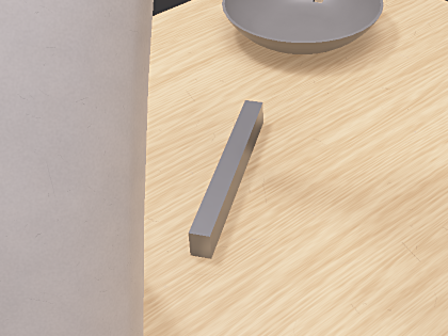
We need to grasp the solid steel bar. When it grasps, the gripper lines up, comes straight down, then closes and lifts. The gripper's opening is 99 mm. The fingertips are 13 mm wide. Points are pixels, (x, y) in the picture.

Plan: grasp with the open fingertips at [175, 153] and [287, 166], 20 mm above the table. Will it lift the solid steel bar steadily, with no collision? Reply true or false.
true
